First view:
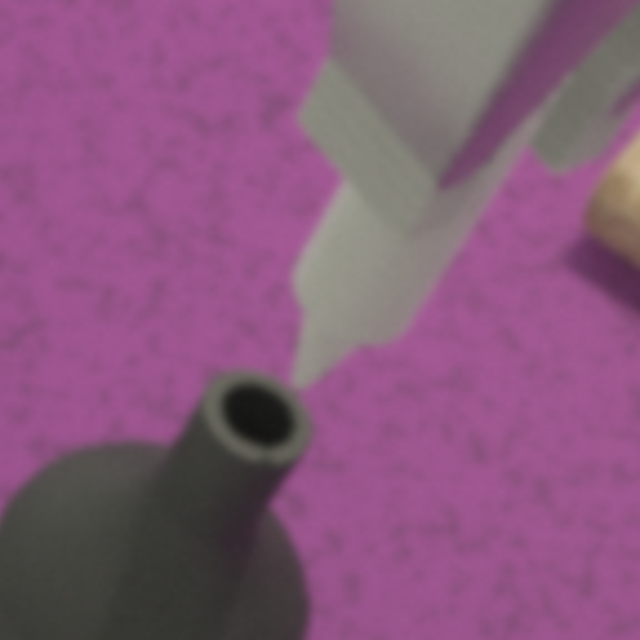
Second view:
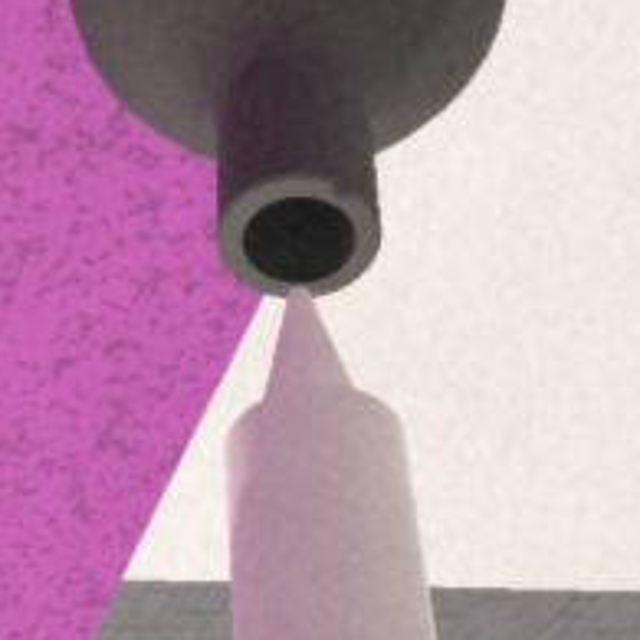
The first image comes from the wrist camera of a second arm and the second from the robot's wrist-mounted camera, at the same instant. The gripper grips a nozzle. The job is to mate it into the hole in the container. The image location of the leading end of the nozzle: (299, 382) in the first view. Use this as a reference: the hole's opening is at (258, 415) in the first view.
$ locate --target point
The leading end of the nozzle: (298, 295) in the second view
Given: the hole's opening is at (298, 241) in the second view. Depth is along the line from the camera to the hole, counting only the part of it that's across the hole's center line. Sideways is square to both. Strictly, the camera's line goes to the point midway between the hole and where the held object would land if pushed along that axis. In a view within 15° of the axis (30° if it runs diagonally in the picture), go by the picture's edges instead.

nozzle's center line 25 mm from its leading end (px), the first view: (371, 264)
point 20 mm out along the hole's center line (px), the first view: (315, 324)
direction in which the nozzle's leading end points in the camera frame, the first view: [-0.29, 0.49, 0.82]
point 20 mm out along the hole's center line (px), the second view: (304, 389)
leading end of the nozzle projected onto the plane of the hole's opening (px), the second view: (295, 221)
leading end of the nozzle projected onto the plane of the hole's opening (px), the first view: (271, 427)
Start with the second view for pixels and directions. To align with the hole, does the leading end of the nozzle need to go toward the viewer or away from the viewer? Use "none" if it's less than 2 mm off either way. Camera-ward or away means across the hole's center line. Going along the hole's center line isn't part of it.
away
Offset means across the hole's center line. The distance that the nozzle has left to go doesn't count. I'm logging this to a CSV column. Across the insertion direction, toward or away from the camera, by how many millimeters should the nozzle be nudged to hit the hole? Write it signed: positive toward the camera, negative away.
-2
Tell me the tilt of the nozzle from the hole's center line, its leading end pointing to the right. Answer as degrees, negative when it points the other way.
-3
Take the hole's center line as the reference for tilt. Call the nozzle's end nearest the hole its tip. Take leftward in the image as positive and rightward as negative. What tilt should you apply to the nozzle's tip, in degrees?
-3°
